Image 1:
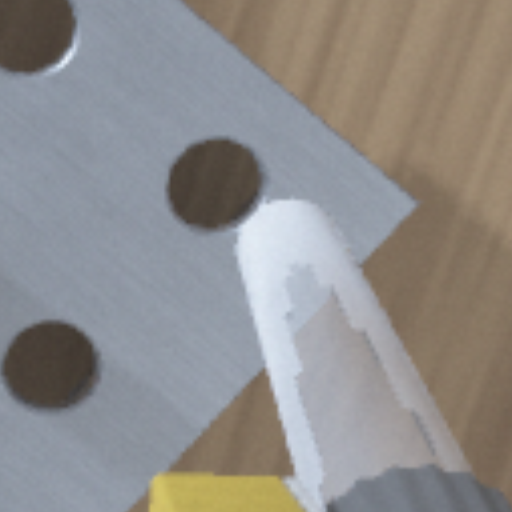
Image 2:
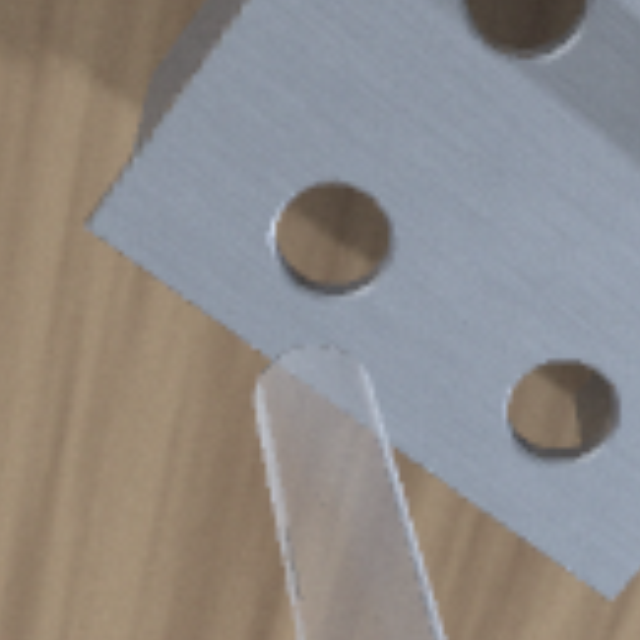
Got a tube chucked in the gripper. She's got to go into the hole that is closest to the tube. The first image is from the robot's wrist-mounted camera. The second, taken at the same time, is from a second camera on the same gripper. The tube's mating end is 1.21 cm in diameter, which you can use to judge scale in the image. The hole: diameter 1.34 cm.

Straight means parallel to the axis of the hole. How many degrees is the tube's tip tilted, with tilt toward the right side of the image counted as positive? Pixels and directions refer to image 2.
-7.3°
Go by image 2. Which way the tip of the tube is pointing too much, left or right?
It points too much to the left.
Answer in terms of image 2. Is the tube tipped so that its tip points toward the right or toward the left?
Its tip points toward the left.
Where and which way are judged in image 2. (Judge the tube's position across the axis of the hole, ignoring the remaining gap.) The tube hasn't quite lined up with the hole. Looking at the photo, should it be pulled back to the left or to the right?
It should be pulled back to the right.
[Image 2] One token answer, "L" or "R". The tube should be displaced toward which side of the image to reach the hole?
R
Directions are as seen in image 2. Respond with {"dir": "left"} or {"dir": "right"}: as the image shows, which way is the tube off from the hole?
{"dir": "left"}
